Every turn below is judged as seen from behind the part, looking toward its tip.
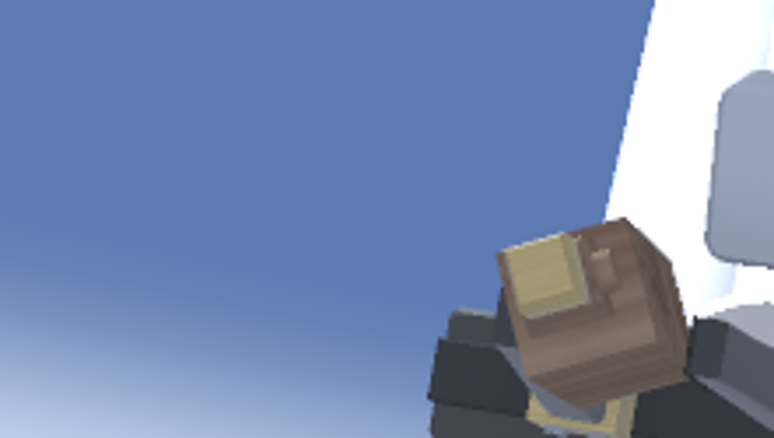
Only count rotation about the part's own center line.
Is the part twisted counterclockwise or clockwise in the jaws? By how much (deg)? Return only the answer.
clockwise, 24 deg
